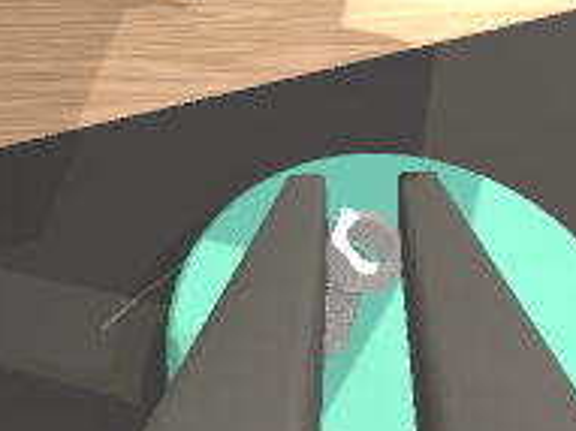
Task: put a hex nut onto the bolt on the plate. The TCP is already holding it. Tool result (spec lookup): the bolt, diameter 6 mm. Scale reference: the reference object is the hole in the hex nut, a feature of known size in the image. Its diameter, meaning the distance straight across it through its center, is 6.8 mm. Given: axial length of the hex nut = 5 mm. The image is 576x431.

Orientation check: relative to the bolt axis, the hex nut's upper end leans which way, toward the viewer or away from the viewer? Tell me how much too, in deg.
Away, 4 deg

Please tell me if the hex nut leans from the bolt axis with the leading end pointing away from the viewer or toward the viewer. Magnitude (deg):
Toward, 4 deg

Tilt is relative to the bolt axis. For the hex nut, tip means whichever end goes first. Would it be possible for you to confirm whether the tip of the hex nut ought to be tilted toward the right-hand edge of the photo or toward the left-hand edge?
It ought to be tilted toward the right-hand edge.

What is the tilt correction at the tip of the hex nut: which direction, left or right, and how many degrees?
Right, 11°

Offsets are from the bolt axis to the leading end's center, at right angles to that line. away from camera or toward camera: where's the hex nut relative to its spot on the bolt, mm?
toward camera, 3 mm

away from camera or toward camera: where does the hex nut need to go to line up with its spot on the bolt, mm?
away from camera, 3 mm

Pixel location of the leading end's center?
(356, 262)

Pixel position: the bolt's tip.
(351, 261)

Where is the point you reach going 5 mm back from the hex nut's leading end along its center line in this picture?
(370, 241)

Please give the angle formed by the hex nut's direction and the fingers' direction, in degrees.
71 deg

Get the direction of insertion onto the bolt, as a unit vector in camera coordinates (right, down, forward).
[-0.12, 0.66, 0.75]

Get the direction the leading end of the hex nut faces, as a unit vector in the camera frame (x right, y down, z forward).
[-0.31, 0.64, 0.70]

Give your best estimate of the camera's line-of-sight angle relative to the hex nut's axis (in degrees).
41 deg

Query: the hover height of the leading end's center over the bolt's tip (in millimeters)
4 mm

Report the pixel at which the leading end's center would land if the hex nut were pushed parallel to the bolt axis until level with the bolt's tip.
(352, 277)

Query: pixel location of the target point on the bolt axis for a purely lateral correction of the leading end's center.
(355, 245)
